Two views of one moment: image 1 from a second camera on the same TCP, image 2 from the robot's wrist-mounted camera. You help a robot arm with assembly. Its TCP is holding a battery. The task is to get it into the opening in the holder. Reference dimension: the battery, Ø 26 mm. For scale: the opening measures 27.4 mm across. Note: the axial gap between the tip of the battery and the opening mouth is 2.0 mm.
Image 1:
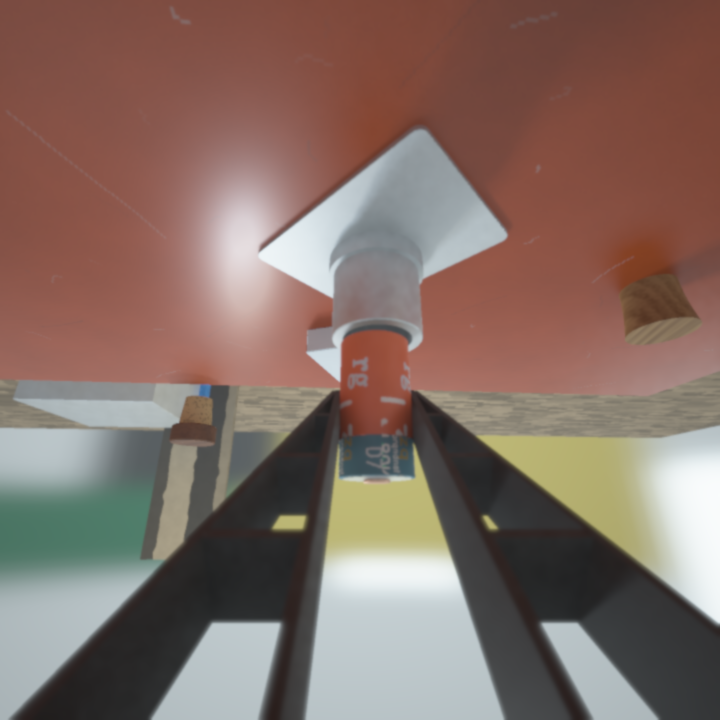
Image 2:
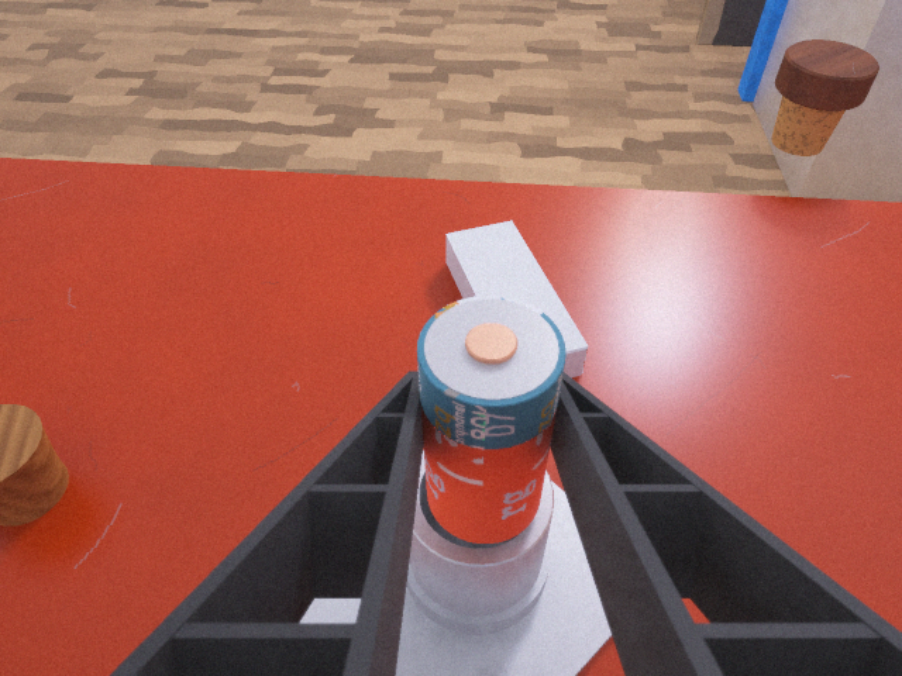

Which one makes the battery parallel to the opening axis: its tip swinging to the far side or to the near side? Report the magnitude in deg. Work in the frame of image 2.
0.0°
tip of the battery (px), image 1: (374, 344)
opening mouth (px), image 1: (377, 340)
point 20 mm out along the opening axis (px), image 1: (378, 389)
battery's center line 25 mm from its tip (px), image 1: (375, 407)
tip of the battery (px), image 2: (483, 491)
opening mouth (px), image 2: (478, 492)
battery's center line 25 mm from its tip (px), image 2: (487, 428)
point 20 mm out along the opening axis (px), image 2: (480, 444)
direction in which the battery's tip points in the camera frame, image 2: [0.00, 0.68, 0.73]
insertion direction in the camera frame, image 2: [0.00, 0.68, 0.73]
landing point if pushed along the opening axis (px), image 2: (483, 495)
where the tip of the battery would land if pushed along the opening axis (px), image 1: (374, 339)
